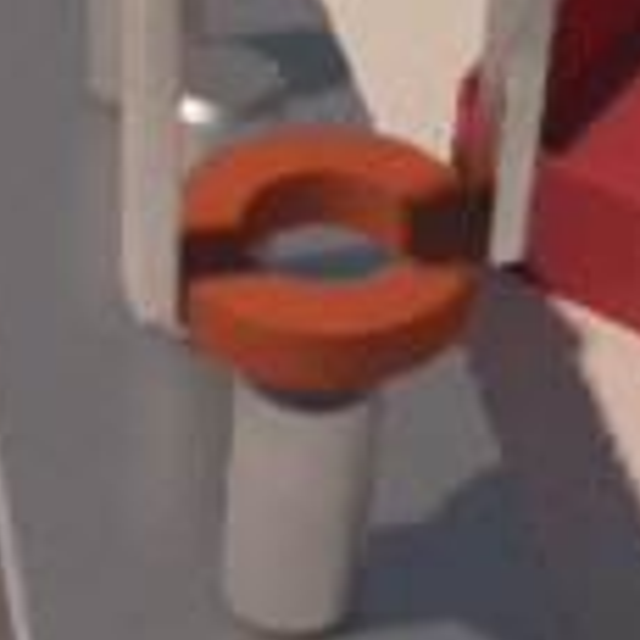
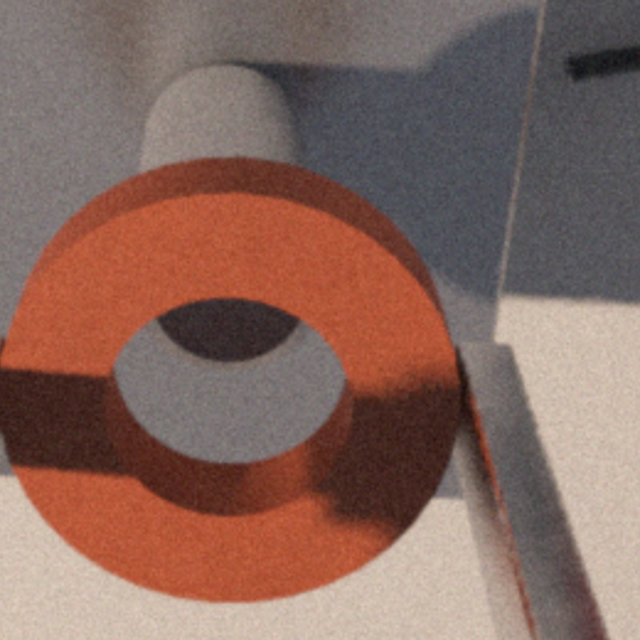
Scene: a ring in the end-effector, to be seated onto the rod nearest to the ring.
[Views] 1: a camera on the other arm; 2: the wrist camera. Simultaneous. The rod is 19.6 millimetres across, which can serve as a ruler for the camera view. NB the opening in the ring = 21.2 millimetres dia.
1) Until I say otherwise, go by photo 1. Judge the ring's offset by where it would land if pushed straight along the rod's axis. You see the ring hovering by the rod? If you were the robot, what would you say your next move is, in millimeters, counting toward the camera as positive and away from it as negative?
-1 mm
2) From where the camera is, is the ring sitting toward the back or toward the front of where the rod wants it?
front
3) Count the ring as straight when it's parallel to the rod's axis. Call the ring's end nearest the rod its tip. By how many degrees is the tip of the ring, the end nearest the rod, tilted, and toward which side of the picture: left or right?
2° to the right
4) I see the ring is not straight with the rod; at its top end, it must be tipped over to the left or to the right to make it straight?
It must be tipped to the right.
